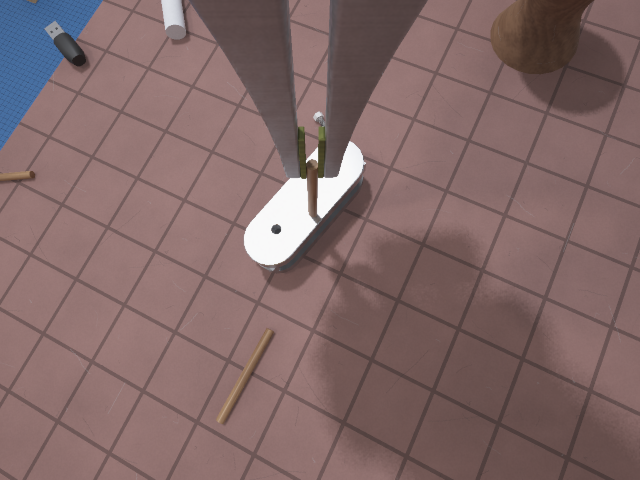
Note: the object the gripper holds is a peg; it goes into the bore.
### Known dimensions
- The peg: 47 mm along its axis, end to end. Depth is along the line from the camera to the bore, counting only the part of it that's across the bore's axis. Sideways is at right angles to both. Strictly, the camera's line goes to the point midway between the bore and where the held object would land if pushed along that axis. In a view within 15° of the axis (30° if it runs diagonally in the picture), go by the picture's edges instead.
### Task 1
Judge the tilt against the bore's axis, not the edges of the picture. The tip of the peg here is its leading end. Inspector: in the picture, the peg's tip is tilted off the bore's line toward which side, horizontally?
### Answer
Left
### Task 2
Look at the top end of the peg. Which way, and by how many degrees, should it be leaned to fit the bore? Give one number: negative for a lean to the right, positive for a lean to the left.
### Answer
+6°
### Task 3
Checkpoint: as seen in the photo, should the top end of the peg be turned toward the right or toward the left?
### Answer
left
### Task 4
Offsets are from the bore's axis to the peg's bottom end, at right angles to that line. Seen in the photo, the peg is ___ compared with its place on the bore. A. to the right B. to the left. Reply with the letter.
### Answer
A
